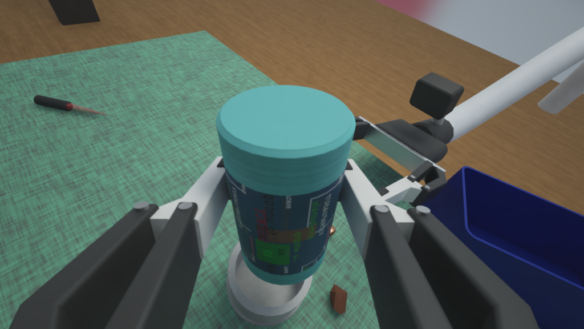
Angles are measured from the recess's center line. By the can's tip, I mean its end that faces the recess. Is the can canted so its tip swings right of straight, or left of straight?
Right
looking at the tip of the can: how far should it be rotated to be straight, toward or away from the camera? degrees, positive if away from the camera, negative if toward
+6°
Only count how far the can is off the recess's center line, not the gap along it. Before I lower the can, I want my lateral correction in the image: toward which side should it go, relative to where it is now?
The left.
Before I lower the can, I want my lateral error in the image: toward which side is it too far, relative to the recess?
The right.
